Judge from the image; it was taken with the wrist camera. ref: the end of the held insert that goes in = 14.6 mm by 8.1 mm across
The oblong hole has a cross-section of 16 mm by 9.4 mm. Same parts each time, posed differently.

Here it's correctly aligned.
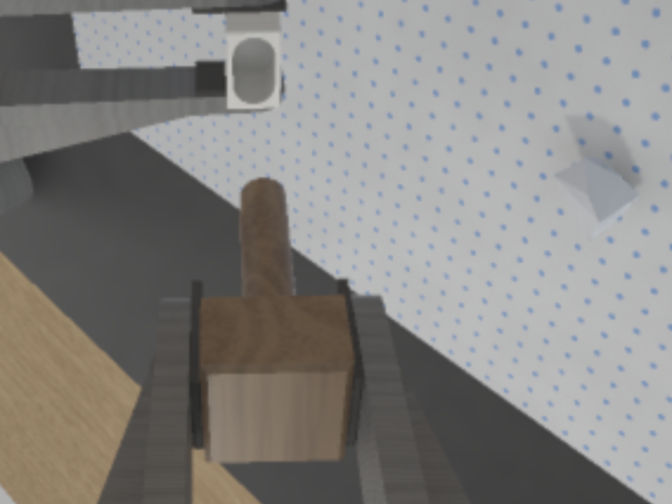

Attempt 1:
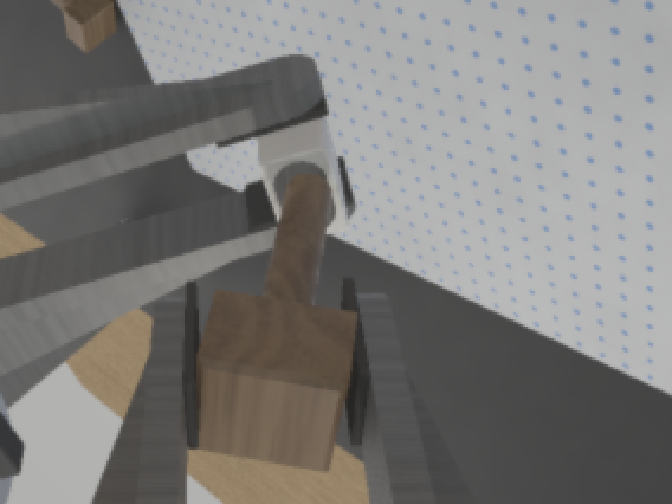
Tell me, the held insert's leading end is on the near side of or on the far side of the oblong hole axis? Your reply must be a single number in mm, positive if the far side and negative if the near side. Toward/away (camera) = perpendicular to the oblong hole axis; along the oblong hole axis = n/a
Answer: +0.5
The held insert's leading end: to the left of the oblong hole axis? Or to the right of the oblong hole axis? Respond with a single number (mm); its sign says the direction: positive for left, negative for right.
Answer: -0.1
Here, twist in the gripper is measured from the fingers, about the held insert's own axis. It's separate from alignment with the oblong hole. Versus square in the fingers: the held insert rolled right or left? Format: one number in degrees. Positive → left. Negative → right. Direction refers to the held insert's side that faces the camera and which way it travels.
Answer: -4
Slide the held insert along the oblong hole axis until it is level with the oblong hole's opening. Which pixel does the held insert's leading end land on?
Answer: [306, 200]

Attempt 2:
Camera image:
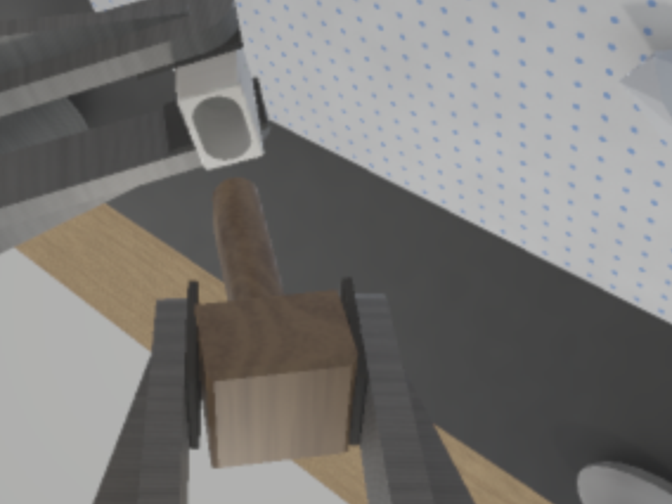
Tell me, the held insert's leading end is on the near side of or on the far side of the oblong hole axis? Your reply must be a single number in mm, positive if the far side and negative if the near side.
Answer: +3.0
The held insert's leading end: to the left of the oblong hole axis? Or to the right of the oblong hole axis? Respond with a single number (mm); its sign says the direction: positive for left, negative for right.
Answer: -0.6
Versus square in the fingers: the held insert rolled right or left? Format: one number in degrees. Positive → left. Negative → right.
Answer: +1
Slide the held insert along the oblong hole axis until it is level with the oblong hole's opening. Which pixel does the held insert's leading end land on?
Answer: [227, 141]

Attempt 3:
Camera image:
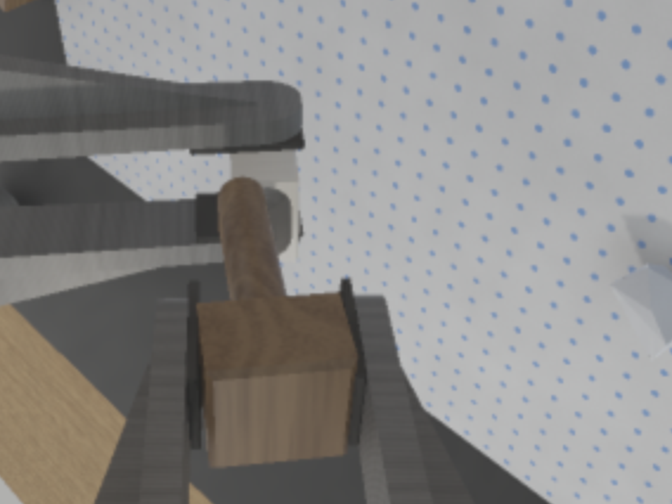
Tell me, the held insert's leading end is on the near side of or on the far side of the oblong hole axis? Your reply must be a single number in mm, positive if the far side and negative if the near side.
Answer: -3.6
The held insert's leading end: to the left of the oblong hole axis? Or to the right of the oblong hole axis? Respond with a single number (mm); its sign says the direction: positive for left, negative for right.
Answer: +4.3
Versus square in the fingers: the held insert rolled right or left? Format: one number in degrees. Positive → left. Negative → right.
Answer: 0
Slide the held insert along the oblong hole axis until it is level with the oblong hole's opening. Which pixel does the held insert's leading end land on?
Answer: [241, 209]

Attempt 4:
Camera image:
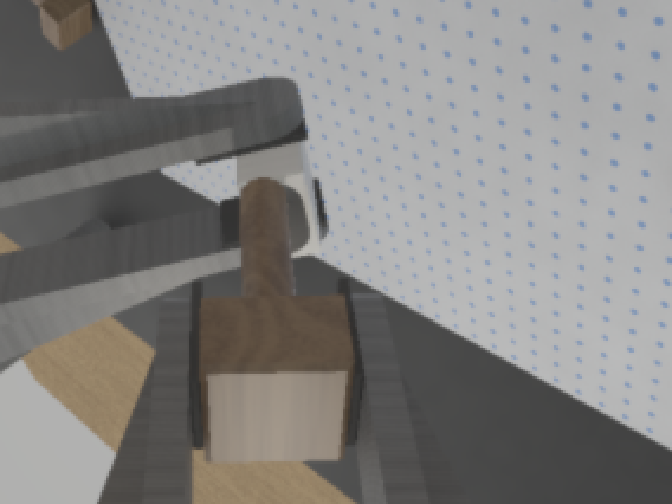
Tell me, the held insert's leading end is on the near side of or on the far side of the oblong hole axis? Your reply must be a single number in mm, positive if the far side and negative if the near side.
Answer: -2.3
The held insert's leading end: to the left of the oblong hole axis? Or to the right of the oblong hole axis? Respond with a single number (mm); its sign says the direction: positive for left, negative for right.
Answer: +3.0
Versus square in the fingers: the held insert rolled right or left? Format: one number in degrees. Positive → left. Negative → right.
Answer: 0
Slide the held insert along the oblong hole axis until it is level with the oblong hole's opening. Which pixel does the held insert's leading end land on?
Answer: [262, 211]

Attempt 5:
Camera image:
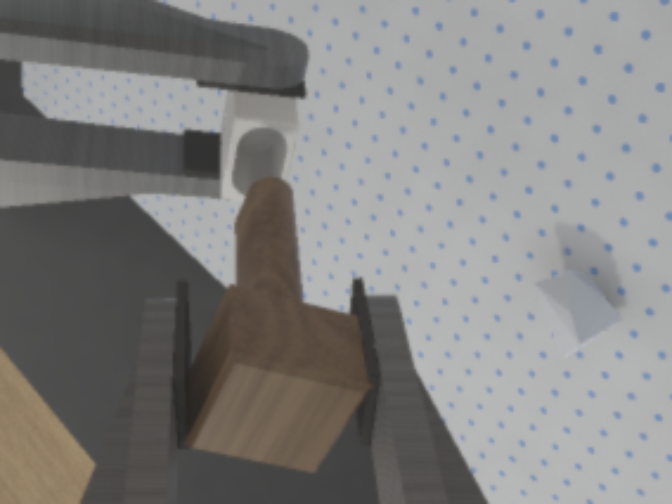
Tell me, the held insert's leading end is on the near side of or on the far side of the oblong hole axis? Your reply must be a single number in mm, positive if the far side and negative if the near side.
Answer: +0.4
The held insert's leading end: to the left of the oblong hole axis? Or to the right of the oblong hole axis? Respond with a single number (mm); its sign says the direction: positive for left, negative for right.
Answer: -0.3
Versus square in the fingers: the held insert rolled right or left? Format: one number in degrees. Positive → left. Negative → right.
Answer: -20
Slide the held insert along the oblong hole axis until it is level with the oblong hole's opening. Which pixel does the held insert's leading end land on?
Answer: [261, 165]

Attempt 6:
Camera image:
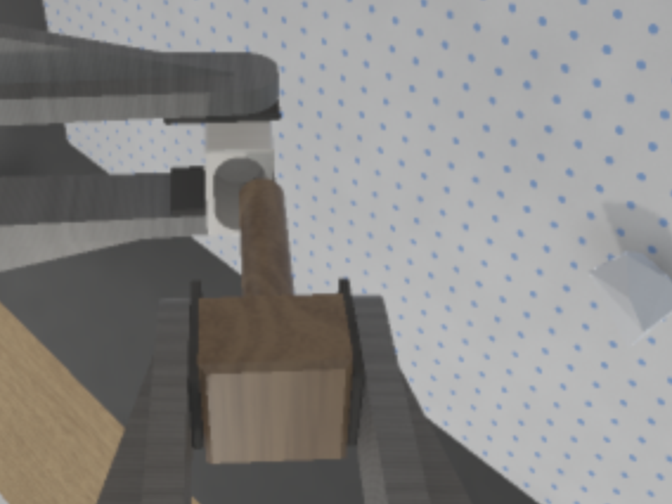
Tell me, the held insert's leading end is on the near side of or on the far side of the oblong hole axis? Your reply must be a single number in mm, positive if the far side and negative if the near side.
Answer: +2.2
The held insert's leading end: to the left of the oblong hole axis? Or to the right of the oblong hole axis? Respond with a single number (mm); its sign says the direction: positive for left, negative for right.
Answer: -3.7
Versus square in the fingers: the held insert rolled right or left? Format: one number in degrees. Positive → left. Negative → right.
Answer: +1
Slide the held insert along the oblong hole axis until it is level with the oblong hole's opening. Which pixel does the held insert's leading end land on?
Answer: [261, 204]

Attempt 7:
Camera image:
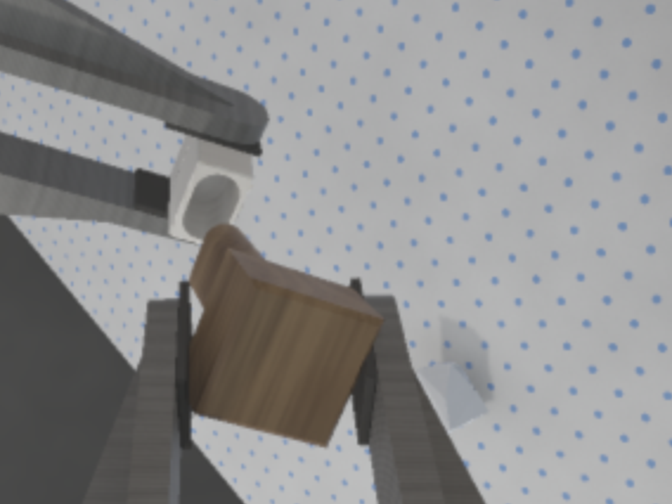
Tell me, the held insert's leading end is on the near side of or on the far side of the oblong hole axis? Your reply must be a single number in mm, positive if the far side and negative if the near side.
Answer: -1.9
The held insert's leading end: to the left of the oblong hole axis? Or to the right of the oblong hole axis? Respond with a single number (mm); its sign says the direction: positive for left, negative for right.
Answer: -0.9
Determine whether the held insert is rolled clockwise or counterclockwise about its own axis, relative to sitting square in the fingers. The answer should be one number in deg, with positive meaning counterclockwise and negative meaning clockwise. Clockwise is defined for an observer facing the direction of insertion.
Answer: -23
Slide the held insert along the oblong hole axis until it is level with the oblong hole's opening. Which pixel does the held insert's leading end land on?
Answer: [214, 199]
